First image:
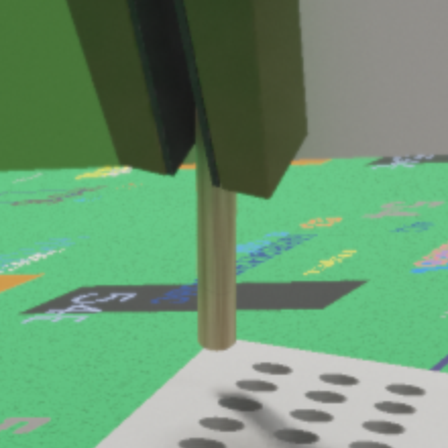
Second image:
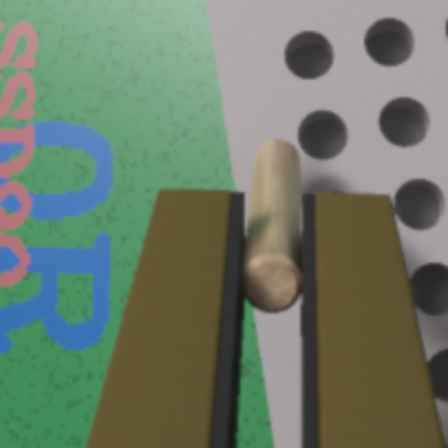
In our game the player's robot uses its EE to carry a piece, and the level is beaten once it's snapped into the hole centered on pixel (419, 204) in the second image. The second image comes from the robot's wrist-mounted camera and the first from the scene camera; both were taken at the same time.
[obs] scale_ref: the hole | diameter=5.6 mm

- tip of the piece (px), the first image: (217, 343)
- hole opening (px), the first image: (312, 415)
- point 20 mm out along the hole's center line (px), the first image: (331, 257)
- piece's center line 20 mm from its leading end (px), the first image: (216, 205)
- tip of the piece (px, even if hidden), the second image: (277, 160)
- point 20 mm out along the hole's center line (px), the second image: (431, 190)
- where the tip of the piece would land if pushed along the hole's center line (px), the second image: (279, 164)
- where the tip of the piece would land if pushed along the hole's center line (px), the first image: (212, 384)

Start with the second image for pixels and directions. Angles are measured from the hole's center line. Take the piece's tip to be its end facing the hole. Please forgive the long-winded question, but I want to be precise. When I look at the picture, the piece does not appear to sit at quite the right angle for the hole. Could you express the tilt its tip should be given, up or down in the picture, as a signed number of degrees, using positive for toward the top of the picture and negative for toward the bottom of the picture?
-20°

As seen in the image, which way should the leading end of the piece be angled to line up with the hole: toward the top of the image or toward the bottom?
bottom

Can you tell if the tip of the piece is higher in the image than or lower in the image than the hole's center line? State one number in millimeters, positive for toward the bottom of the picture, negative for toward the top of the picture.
-4

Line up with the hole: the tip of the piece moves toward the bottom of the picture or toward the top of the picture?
down

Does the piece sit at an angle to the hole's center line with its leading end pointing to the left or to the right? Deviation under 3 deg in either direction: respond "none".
none

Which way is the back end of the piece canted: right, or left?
It's canted right.

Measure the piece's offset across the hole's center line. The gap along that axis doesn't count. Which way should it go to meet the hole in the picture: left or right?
Right

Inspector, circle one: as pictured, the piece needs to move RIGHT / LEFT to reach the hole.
Right
